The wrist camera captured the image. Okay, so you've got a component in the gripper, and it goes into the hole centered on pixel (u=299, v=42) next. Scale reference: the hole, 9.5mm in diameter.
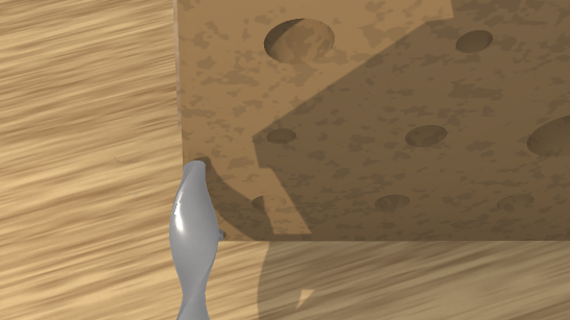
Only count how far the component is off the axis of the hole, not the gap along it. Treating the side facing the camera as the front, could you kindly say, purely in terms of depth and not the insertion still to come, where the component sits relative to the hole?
Behind it

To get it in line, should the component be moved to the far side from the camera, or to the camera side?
To the camera side, 30.6 mm.

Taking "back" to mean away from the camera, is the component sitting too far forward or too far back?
too far back

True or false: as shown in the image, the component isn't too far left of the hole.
False

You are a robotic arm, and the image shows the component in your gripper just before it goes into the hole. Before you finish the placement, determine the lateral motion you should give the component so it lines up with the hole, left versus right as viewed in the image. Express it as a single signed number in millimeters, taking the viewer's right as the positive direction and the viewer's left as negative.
+16.5 mm

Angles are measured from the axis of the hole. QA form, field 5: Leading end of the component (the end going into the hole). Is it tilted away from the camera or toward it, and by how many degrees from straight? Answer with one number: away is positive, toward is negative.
-13°

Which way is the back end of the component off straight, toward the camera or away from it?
Away from the camera, by 13°.
